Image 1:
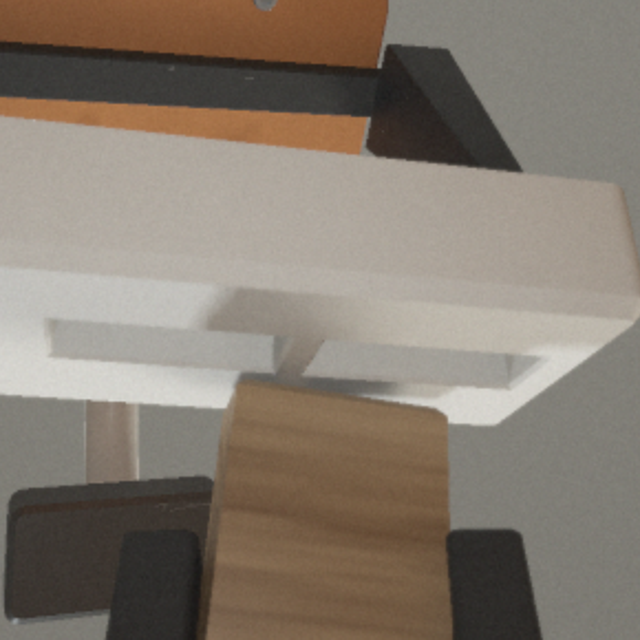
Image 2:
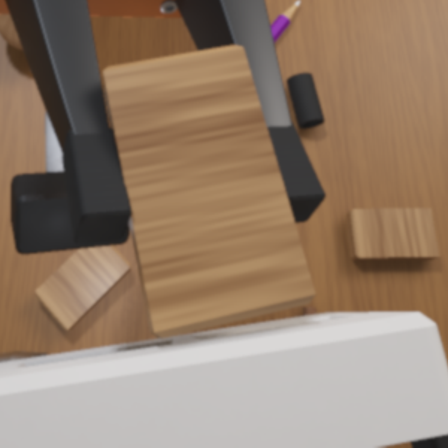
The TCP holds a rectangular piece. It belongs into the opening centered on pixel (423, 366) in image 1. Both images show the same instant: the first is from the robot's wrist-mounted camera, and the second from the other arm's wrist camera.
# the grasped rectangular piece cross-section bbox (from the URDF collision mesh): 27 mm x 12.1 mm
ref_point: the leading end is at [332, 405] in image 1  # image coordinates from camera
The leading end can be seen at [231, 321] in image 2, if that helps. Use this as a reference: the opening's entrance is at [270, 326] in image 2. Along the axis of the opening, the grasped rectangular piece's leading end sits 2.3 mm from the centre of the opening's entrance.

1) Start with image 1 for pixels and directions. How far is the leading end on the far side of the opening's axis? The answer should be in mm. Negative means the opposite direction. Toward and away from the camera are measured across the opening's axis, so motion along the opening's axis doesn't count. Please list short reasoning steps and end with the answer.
Image 1: leading end at [332, 405], opening at [423, 366]
Image 2: leading end at [231, 321], opening at [270, 326]
Let g be the gap along the axis, d the offset away from image 1's camera, and s the offset to the right in image 1
s ≈ -11.7 mm
In image 1 it looks 4.5 mm out along the axis: 0.95 g + 0.31 d + 0.02 s = 4.5
In image 2 it looks -6.1 mm across the axis (right is positive): 0.5 d + 0.87 s = -6.1
Solving: g = 2.3 mm, d = 8.2 mm
Final answer: 8.2

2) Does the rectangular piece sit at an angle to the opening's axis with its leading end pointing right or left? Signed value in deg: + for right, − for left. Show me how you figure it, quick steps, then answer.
Leading end at [332, 405]
20 mm back along its center line: [323, 576]
If it were straight, that would be at [334, 578]
The difference has a component of 10.7 px left
At about 8.5 px/mm, that's 10.7 / 8.5 = 1.3 mm
Its rear end leans asin(1.3 / 20) = 4° that way, so its leading end points right
Final answer: 4

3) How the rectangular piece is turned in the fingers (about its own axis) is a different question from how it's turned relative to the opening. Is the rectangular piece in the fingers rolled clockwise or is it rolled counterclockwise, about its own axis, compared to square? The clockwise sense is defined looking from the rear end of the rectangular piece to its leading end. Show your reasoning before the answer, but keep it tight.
Across its leading end, its midline runs from [240, 391] to [423, 419]
Square in the fingers, that would run from [239, 399] to [427, 412]
So it's rolled about 13° clockwise
Final answer: Clockwise

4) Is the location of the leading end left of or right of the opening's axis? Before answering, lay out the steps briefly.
Leading end at [332, 405], opening at [423, 366]
Gap along the axis ≈ 2.3 mm
Pushed straight in, it lands at [332, 388]
Its miss has a component of 91.9 px left
Scale that way ≈ 7.84 px/mm
Offset = 91.9 / 7.84 = 11.7 mm
Final answer: Left

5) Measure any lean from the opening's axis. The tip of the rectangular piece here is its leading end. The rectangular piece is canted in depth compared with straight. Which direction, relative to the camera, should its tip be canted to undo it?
Toward the camera

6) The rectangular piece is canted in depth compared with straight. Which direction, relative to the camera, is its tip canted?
Away from the camera

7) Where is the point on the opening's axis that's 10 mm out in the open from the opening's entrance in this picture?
[429, 451]

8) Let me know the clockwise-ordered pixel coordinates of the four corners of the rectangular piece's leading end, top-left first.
[246, 378], [435, 407], [411, 429], [234, 403]

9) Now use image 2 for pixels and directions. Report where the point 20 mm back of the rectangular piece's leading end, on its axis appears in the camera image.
[203, 204]

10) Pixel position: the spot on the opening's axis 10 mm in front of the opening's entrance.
[259, 270]

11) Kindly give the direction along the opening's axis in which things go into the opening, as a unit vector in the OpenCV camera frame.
[0.14, 0.93, -0.35]

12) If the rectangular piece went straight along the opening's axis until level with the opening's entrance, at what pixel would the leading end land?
[234, 336]

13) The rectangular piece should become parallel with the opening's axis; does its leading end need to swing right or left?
Left

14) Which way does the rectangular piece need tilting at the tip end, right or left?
Left

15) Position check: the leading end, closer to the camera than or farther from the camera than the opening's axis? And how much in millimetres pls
12.7 mm closer
